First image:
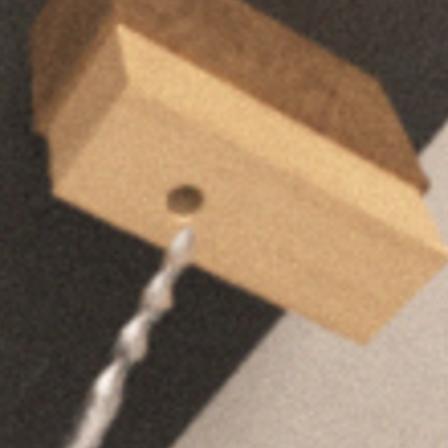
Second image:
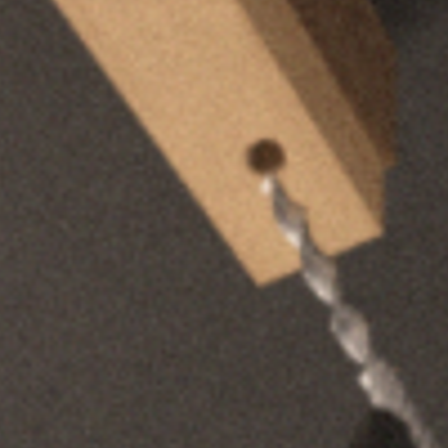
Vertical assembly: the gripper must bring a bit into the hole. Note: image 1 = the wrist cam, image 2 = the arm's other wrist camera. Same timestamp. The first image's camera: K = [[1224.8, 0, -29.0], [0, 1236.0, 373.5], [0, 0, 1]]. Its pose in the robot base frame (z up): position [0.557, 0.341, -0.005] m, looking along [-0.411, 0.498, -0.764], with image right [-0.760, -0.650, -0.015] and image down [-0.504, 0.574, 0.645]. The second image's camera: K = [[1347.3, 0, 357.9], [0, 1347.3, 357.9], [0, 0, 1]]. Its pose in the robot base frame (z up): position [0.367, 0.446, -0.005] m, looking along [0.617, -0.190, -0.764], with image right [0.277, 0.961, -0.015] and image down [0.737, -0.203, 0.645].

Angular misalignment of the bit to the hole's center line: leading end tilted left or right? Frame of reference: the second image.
left
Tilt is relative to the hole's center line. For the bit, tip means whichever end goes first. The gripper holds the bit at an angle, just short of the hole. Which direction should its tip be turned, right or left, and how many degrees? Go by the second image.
Right, 24 degrees
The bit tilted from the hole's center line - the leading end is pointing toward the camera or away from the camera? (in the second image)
toward
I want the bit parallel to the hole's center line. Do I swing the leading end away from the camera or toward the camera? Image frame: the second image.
away
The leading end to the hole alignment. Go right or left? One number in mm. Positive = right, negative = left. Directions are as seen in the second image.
-1
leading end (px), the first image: (188, 238)
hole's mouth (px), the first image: (185, 203)
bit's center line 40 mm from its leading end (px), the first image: (97, 410)
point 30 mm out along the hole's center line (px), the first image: (210, 317)
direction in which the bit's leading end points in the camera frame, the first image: [0.42, -0.65, 0.63]
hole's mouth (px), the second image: (267, 158)
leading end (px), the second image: (271, 179)
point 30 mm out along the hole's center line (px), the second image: (251, 281)
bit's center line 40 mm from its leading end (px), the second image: (381, 379)
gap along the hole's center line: 8 mm
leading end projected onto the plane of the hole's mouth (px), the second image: (274, 150)
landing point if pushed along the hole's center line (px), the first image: (182, 212)
